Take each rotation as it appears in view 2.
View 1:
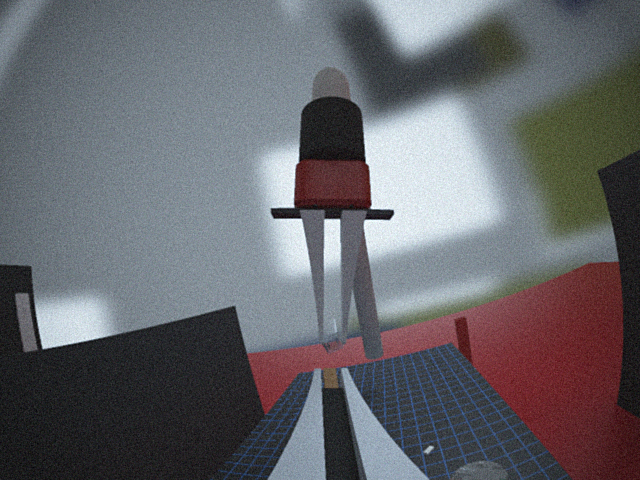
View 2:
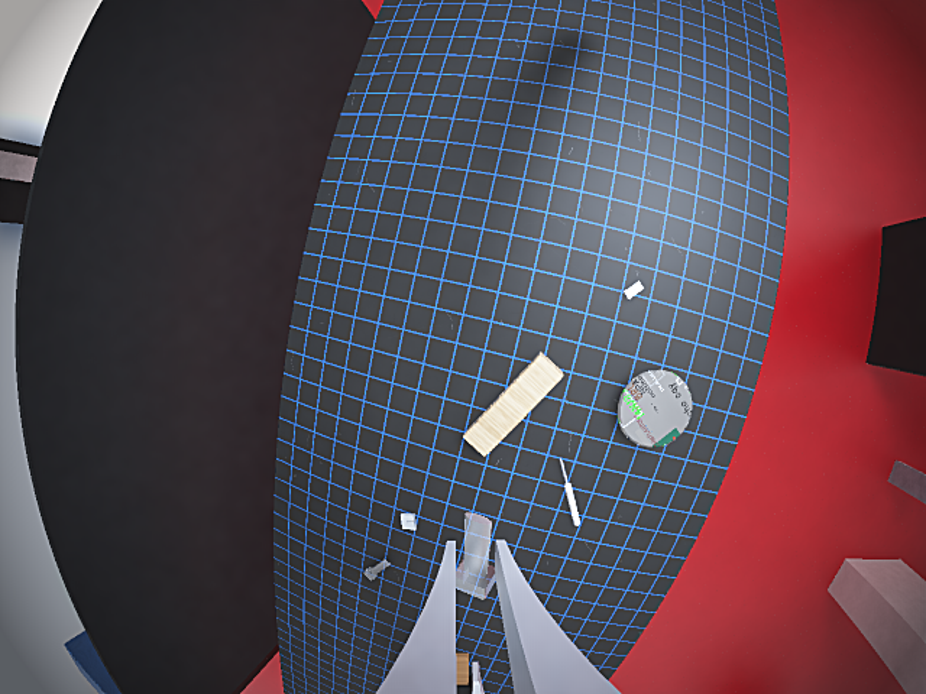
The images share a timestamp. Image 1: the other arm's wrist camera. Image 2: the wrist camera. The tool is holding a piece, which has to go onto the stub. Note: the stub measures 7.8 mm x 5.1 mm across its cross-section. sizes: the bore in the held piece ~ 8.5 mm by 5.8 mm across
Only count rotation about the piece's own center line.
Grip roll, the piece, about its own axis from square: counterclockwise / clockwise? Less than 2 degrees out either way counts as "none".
clockwise
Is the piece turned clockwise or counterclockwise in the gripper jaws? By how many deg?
28 degrees clockwise
